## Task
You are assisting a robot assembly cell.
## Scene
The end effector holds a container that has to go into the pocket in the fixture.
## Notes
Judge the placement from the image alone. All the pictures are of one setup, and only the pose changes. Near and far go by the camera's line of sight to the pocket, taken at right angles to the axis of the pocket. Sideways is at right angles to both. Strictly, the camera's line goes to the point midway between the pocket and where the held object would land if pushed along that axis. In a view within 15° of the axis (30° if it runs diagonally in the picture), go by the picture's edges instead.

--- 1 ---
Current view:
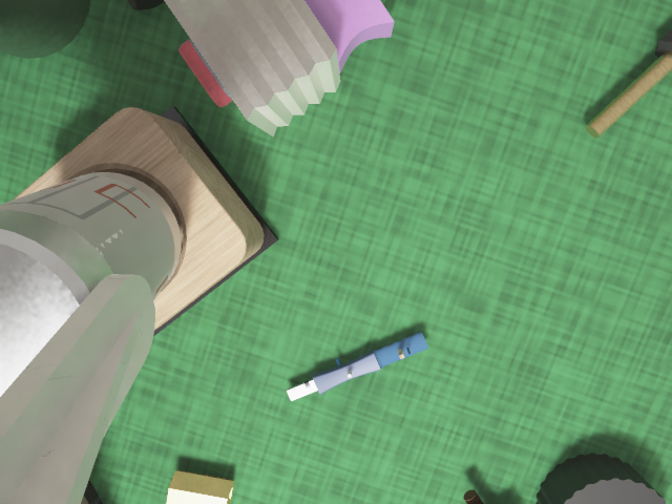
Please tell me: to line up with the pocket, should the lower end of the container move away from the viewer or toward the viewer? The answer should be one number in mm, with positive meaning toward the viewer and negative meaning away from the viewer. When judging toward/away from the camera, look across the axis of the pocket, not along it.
-2.8
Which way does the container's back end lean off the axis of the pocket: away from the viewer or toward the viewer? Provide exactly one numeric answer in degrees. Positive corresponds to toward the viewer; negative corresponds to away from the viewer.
4
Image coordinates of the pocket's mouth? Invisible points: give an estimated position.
(115, 235)
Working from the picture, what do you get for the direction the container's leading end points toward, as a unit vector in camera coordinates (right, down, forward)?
[-0.06, -0.29, 0.95]

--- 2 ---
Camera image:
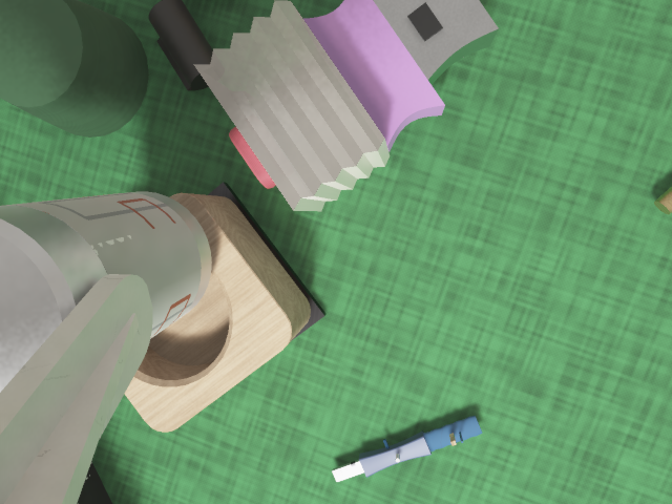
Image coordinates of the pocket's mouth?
(164, 317)
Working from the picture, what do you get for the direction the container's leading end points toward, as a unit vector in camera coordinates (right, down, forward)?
[0.13, -0.17, 0.98]

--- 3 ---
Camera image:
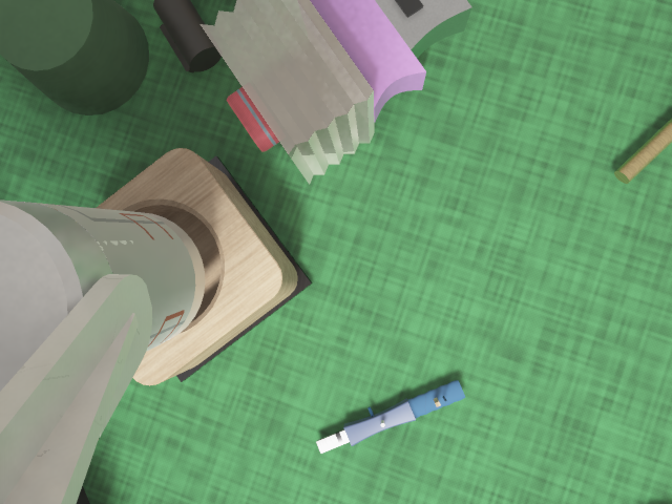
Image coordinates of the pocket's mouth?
(156, 268)
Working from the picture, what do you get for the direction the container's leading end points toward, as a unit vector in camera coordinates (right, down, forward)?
[0.08, -0.04, 1.00]

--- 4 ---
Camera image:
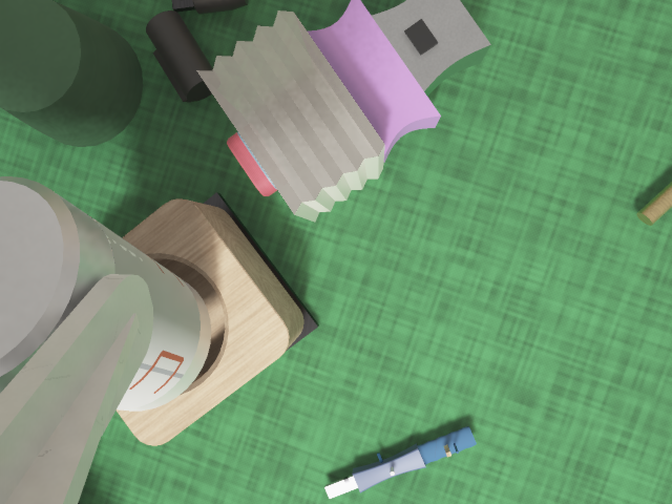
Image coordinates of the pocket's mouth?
(157, 325)
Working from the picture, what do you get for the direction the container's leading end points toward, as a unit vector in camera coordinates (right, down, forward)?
[0.14, 0.34, 0.93]

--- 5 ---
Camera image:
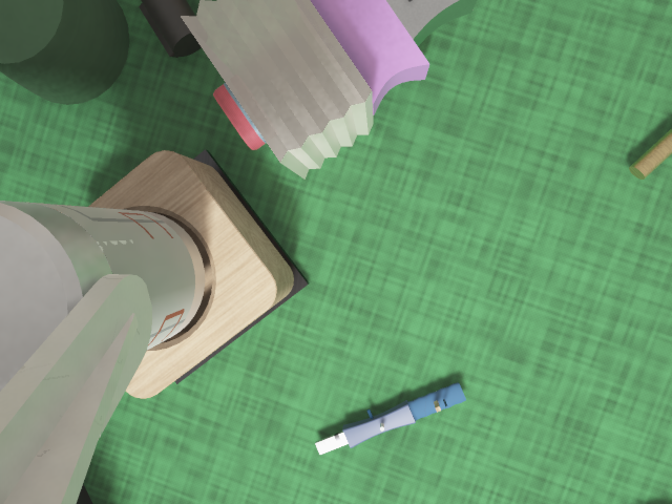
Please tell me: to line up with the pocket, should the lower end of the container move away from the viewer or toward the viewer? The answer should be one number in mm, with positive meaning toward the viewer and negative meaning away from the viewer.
-0.4
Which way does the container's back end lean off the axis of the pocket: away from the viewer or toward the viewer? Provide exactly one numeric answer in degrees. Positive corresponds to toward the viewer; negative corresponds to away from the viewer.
0
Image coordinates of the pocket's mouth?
(144, 278)
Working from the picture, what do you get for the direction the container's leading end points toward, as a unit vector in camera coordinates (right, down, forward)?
[0.08, -0.05, 1.00]

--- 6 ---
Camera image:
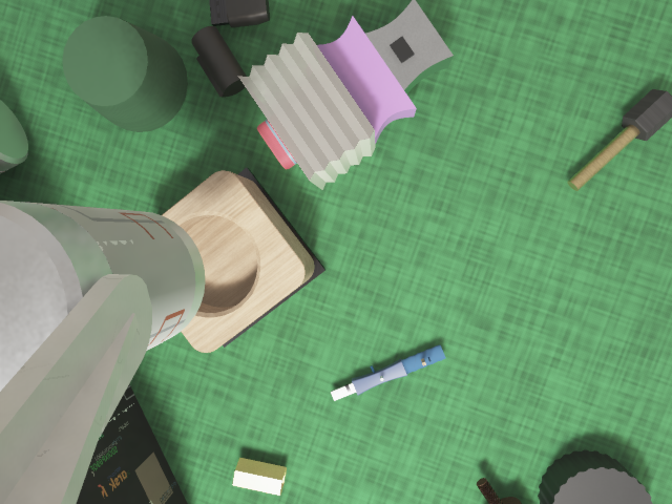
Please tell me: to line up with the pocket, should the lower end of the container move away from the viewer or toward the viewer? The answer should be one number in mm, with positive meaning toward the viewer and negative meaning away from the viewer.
0.0
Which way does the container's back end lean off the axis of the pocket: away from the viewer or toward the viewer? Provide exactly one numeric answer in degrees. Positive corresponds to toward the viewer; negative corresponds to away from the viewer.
0
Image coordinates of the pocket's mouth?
(208, 264)
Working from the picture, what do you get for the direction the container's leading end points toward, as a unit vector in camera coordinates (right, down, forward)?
[0.08, -0.04, 1.00]

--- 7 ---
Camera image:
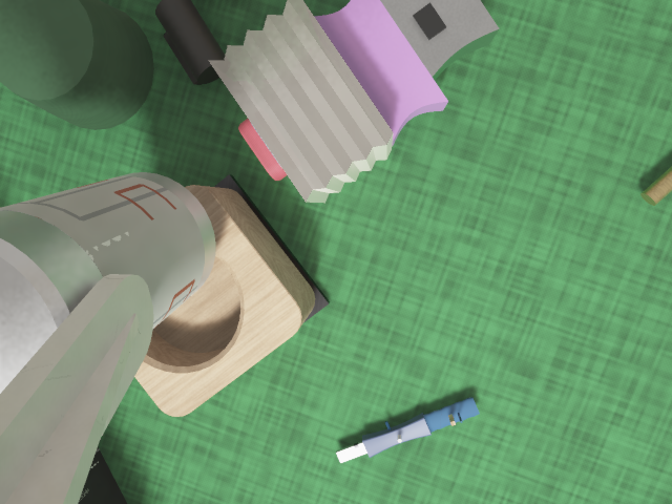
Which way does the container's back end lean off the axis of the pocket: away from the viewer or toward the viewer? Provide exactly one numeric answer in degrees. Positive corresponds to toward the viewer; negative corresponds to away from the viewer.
-7
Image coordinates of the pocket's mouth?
(177, 306)
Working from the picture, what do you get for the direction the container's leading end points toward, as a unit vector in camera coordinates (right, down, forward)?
[0.16, -0.29, 0.94]

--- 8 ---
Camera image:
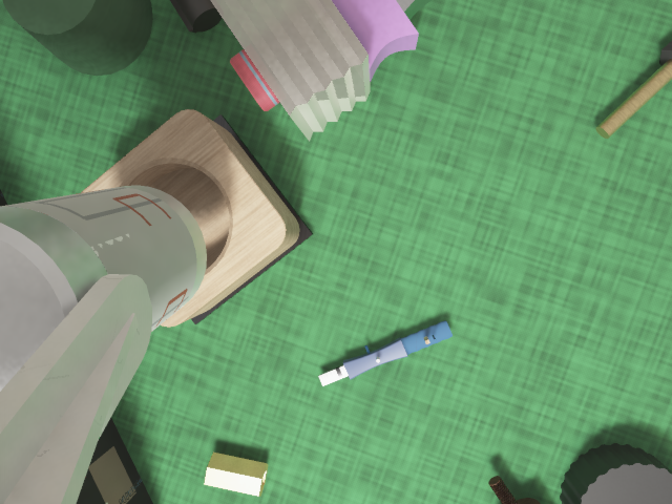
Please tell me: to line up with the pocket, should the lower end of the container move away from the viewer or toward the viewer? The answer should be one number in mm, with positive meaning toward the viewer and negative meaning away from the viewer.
-2.5
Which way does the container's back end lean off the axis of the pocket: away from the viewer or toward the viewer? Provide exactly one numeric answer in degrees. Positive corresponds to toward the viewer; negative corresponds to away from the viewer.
-1
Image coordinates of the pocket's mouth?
(170, 221)
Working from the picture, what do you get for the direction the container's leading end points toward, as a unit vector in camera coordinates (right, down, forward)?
[0.10, -0.21, 0.97]
